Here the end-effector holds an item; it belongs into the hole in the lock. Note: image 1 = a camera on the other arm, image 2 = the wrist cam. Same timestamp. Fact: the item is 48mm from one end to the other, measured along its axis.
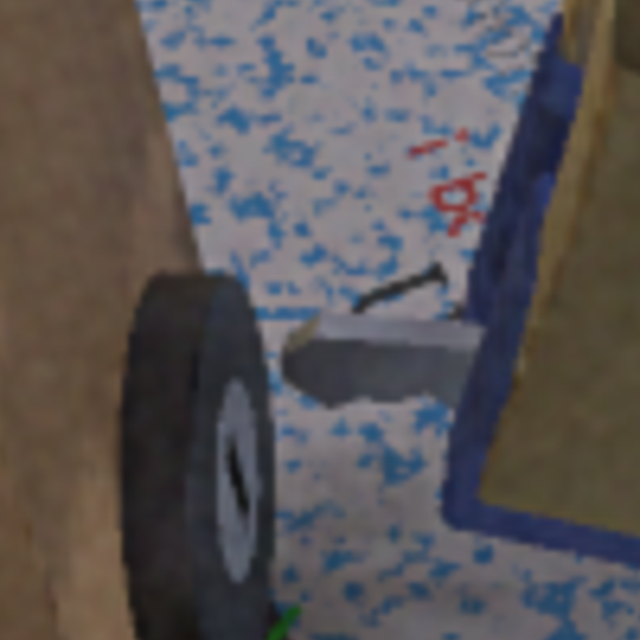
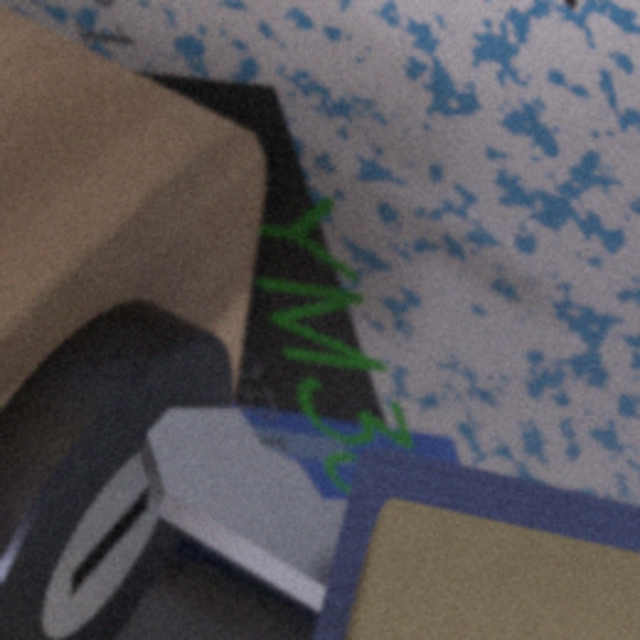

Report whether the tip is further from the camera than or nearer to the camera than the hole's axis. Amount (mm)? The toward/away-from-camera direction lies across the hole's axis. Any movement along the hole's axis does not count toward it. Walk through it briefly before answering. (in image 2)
Image 2: tip at x=155, y=432, hole at x=110, y=539
Image 1: tip at x=285, y=358, hole at x=237, y=481
Let g be the gap along the axis, d the offset away from image 2's camera, and s the offset downward in image 2
s ≈ -6.8 mm
In image 2 it looks -0.9 mm out along the axis: 0.96 g + 0.29 d + 0.01 s = -0.9
In image 1 it looks -8.6 mm across the axis (down is positive): 0.99 d - 0.11 s = -8.6
Solving: g = 2.0 mm, d = -9.4 mm
Answer: Nearer, 9.4 mm
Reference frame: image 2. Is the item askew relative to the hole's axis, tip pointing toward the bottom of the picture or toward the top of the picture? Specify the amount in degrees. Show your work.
Tip at x=155, y=432
10 mm back along its center line: x=304, y=523
If it were straight, that would be at x=309, y=510
The difference has a component of 12.4 px toward the bottom of the picture
At about 17.3 px/mm, that's 12.4 / 17.3 = 0.7 mm
Its rear end leans asin(0.7 / 10) = 4° that way, so its tip points toward the top of the picture
Answer: Up, 4°
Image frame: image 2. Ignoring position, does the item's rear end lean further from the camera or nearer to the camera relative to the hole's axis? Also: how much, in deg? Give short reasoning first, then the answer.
If it were straight, the item would be seen about 73° from end-on
It's seen about 78° from end-on
Its rear end leans 78 - 73 = 5° further from the camera, so its tip points nearer to the camera
Answer: Further, 5°
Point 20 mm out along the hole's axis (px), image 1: x=528, y=481
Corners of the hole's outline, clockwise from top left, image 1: x=229, y=426, x=249, y=502, x=244, y=535, x=224, y=458
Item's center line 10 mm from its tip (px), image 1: x=423, y=369
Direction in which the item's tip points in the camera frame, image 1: [-0.99, -0.09, 0.13]
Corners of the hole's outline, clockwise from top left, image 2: x=149, y=482, x=147, y=508, x=69, y=598, x=71, y=571
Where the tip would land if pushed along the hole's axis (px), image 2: x=125, y=417
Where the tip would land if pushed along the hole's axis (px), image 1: x=258, y=358
